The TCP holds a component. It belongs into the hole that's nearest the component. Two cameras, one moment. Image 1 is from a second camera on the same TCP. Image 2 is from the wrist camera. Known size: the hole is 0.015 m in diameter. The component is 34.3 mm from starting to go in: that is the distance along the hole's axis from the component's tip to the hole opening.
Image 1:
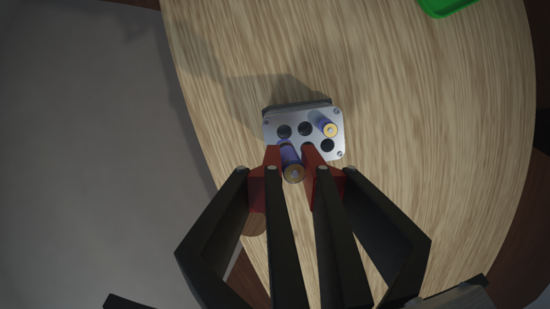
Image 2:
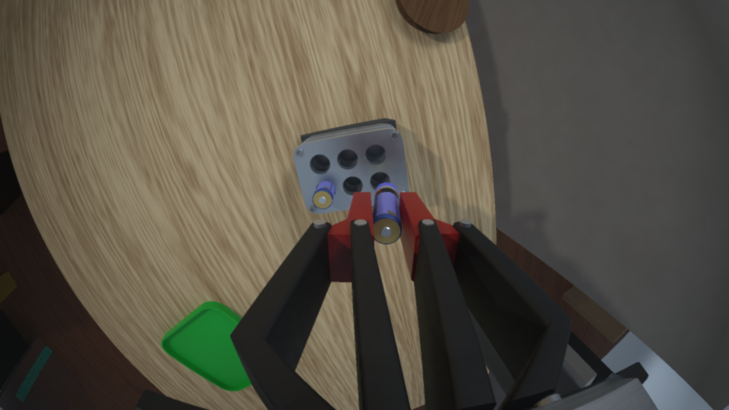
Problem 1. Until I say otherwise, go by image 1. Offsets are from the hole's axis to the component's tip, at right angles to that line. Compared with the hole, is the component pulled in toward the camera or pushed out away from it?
Pushed out
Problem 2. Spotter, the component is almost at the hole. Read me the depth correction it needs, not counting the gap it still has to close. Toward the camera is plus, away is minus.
+3 mm
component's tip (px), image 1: (284, 146)
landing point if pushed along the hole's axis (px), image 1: (282, 135)
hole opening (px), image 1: (284, 132)
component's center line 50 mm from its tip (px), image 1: (294, 173)
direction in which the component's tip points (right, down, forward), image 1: [-0.07, -0.35, 0.93]
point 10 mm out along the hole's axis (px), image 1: (284, 134)
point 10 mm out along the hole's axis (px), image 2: (380, 186)
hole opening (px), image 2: (380, 181)
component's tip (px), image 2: (386, 193)
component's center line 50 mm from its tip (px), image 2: (386, 231)
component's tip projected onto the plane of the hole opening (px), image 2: (382, 176)
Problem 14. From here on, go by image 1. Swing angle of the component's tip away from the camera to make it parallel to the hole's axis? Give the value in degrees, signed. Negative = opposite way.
1
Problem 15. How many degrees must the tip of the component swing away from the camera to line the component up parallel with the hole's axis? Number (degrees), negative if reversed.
1
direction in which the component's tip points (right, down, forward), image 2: [0.09, -0.38, 0.92]
